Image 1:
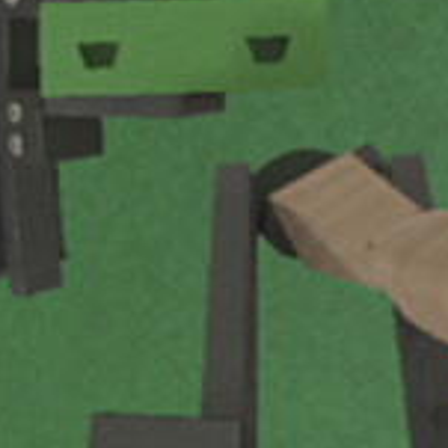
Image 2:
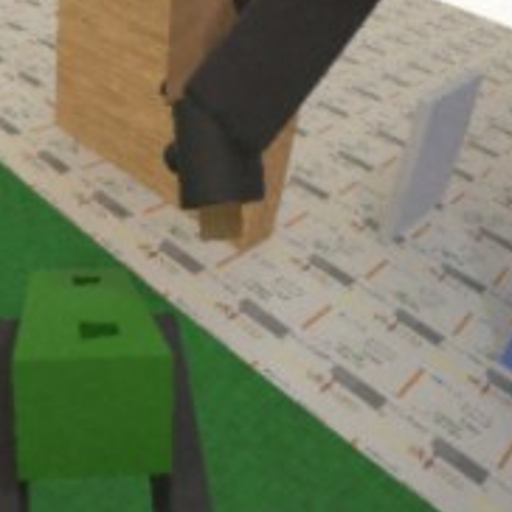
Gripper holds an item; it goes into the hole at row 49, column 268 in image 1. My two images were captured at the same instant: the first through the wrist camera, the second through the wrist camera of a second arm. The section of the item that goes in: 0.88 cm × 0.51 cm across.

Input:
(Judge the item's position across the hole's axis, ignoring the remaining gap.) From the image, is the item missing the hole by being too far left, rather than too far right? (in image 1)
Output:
No
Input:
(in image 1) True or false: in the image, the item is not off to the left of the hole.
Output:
True
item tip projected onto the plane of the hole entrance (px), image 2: [225, 272]
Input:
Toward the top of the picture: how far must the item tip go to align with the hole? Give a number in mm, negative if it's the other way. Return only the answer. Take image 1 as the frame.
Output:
26.2
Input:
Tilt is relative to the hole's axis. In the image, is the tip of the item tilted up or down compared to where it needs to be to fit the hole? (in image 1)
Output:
down
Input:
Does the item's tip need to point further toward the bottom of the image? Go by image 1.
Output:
No
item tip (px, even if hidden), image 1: [282, 185]
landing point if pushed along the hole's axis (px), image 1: [280, 180]
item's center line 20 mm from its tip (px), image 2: [216, 136]
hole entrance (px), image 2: [87, 280]
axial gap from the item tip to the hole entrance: 6.4 mm
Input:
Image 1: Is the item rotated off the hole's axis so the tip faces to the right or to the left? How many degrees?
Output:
10 degrees left
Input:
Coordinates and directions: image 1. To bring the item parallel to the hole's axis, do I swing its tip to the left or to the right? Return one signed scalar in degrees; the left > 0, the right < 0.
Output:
-10
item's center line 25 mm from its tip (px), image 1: [322, 207]
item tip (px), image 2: [225, 239]
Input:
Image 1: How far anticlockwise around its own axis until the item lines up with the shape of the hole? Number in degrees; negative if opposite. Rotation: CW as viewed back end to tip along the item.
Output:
-24
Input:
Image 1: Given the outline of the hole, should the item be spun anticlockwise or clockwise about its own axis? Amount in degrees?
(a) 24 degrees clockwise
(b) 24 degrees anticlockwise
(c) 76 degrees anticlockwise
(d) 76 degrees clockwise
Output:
a
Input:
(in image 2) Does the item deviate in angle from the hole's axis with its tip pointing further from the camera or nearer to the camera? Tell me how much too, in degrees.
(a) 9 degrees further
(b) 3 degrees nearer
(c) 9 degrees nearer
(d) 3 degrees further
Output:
c
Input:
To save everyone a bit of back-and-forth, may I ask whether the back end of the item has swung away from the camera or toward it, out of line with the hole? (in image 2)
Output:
Away
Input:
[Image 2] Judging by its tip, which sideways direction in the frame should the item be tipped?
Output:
Left
